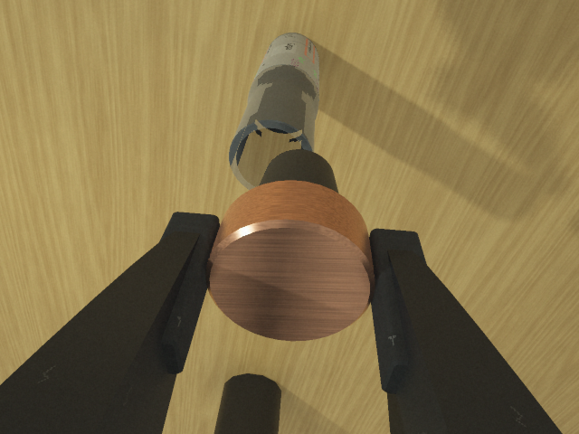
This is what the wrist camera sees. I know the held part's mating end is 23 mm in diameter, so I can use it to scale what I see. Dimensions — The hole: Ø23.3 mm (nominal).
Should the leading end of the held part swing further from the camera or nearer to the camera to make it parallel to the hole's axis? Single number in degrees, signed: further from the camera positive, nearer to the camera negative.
1

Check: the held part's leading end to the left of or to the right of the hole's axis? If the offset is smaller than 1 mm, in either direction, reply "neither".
Right

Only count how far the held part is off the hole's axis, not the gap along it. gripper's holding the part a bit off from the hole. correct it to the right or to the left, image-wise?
to the left

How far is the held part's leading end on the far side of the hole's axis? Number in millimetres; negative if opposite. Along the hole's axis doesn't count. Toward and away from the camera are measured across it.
-9

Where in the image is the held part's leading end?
(299,181)

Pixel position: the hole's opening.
(271,161)

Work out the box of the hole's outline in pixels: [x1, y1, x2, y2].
[236, 128, 305, 190]

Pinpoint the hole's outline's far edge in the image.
(267,190)

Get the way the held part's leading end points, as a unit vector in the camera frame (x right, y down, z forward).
[0.07, -0.59, 0.80]

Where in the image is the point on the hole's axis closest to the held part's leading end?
(262,203)

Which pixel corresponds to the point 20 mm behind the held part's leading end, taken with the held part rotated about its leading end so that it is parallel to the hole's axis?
(295,224)

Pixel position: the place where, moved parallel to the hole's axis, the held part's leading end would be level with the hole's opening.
(302,141)
